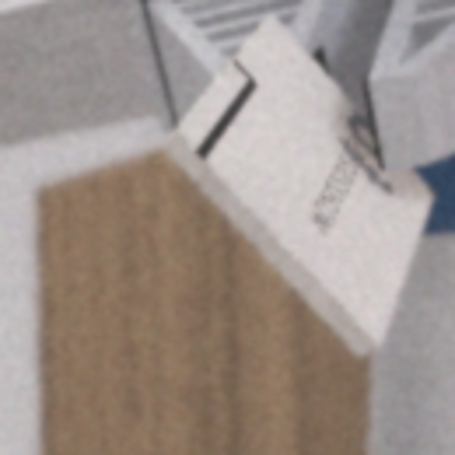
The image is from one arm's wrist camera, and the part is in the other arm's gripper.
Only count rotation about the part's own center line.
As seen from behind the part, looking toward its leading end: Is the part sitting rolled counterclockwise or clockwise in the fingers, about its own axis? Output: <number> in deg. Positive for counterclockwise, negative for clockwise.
-30
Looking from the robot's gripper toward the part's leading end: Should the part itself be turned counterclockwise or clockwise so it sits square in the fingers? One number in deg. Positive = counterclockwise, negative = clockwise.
30
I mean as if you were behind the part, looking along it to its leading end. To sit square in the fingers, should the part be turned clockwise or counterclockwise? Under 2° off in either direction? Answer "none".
Counterclockwise
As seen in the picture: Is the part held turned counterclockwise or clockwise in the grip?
Counterclockwise
